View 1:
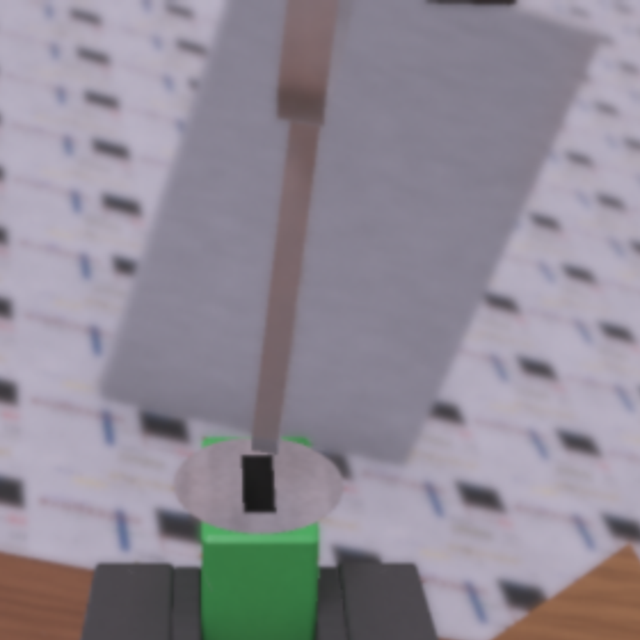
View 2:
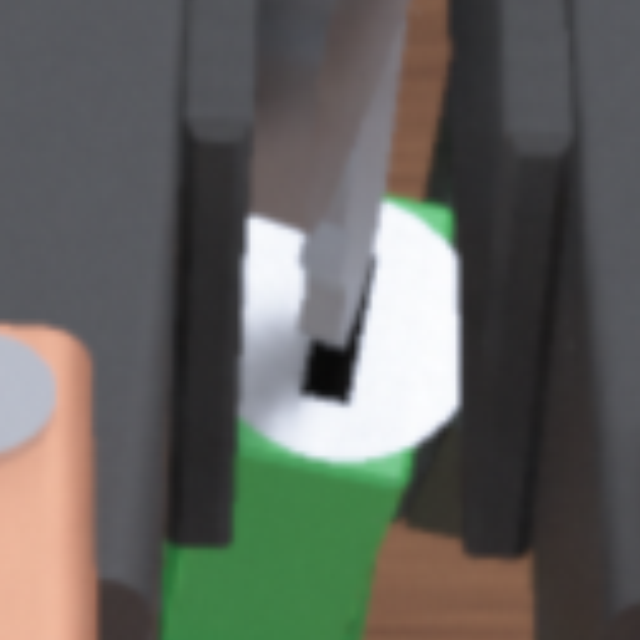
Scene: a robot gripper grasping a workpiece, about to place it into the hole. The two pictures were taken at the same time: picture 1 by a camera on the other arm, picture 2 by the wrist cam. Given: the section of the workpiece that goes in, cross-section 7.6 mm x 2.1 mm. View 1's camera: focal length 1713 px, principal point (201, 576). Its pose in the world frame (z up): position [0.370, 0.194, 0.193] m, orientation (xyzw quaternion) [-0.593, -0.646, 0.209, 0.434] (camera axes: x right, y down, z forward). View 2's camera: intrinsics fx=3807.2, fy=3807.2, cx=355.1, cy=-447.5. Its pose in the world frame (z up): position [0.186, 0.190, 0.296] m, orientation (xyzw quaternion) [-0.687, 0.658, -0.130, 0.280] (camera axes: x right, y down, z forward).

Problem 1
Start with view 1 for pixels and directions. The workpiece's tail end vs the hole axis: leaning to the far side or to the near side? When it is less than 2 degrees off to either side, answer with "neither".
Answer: neither

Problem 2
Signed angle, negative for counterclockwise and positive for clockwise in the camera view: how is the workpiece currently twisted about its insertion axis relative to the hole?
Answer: 9°

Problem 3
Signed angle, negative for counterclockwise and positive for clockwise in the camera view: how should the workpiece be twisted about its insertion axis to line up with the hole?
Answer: -9°

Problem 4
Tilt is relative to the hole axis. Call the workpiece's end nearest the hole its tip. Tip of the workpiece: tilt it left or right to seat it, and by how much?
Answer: Right by 5°

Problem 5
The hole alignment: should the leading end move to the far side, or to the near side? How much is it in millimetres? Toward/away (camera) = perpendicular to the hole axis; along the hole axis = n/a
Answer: 1 mm to the near side

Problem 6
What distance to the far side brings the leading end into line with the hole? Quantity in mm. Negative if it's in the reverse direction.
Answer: -1
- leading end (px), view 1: (266, 444)
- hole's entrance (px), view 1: (258, 483)
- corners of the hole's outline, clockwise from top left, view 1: (241, 455), (272, 455), (276, 513), (243, 513)
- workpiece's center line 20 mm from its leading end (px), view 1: (296, 212)
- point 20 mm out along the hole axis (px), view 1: (263, 255)
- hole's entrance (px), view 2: (339, 324)
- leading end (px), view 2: (330, 319)
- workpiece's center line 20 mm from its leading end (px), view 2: (349, 129)
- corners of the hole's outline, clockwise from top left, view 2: (328, 241), (379, 253), (350, 408), (298, 396)
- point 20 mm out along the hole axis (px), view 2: (397, 147)
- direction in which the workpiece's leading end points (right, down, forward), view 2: [-0.05, 0.57, 0.82]
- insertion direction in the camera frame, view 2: [-0.13, 0.55, 0.82]
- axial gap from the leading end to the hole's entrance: 3 mm
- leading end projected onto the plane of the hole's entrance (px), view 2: (322, 343)
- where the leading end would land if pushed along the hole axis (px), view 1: (265, 475)

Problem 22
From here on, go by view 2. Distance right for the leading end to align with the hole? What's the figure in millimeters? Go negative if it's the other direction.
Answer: 0

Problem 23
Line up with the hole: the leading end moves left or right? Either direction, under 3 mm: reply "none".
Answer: none
